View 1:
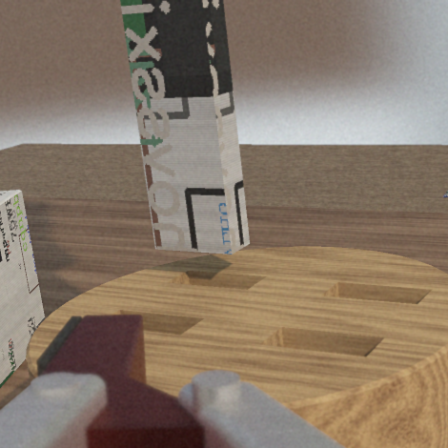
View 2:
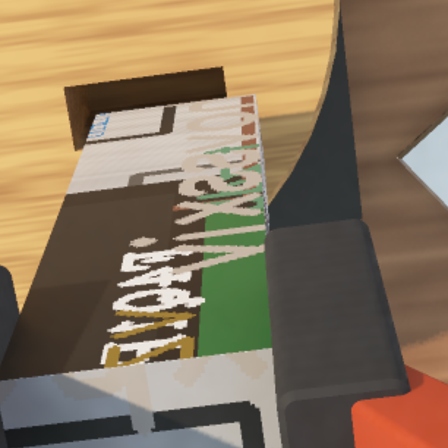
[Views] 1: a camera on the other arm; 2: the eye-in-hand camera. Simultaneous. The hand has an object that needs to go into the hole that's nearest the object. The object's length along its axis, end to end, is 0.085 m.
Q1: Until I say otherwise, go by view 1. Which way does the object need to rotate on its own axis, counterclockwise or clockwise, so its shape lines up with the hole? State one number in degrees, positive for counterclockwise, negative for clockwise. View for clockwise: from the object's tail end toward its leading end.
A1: 0
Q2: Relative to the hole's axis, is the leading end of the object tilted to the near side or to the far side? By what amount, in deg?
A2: 0°
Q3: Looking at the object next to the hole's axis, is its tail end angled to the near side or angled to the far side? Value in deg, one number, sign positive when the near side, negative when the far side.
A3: 0
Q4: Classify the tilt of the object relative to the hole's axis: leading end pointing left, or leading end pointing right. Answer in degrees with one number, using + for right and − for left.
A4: 0
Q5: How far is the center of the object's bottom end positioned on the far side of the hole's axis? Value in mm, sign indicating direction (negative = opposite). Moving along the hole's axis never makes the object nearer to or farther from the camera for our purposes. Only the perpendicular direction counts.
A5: 4.4
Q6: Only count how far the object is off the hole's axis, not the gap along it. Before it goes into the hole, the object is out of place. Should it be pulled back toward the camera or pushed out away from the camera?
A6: Pulled back
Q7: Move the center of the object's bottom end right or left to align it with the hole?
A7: right
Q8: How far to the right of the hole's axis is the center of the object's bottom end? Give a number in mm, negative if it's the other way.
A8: -2.4
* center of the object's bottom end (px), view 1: [202, 246]
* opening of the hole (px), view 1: [216, 279]
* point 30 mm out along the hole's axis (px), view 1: [201, 155]
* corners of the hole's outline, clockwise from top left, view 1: [166, 282], [187, 270], [266, 276], [247, 289]
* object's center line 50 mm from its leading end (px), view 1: [175, 33]
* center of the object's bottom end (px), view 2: [180, 134]
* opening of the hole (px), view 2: [148, 109]
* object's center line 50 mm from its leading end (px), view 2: [162, 261]
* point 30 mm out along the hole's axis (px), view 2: [133, 169]
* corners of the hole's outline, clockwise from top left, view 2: [63, 87], [223, 66], [231, 131], [74, 151]
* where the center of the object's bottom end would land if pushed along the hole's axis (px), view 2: [182, 121]
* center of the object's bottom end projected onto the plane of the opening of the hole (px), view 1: [205, 275]
